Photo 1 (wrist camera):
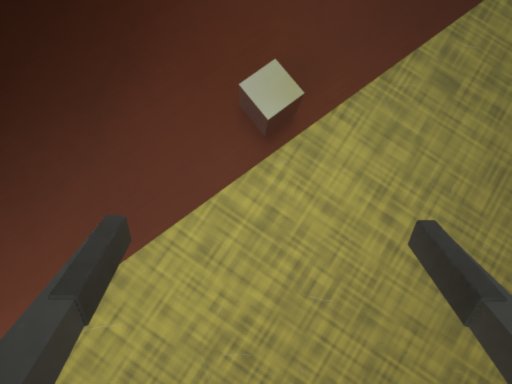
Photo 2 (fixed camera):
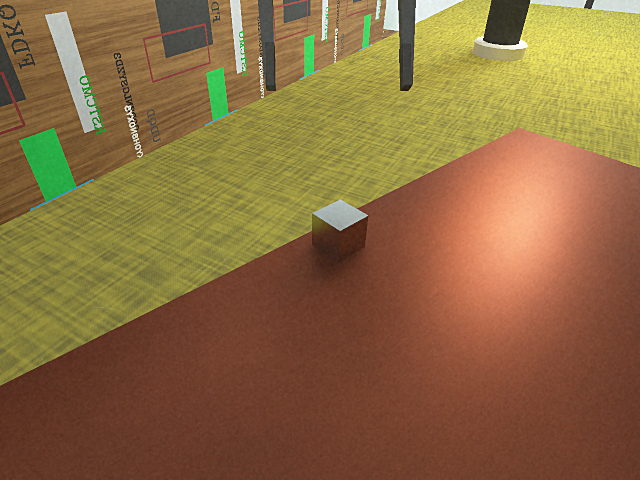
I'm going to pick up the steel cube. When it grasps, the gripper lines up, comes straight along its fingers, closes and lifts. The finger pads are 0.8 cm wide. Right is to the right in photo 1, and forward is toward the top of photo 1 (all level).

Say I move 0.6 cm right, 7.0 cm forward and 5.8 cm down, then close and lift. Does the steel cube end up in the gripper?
No

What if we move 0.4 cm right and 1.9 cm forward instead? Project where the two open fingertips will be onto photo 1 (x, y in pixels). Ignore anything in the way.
(145, 174) and (418, 179)

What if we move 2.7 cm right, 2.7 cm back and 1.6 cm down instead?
(215, 302) and (462, 303)

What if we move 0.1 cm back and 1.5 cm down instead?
(143, 233) and (390, 236)

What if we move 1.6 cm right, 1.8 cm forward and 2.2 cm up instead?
(163, 160) and (504, 168)
